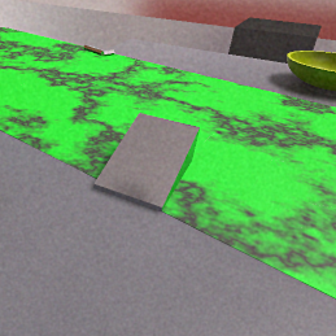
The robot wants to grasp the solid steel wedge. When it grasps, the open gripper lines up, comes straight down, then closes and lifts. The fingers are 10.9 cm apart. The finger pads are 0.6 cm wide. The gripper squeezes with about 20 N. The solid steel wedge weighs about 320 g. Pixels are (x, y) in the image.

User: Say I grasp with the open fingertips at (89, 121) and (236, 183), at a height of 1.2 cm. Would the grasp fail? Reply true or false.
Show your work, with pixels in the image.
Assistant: Way in: clear.
The fingers overlap it by 0.9 cm from their tips.
Width at the pads: 4.3 cm
Once gripped, the pads press on it about 15° from head-on.
Weight: about 320 g
Center of mass: (152, 155), 0.4 cm horizontally from the middle of where it's gripped
The pads can hold that.
Answer: false
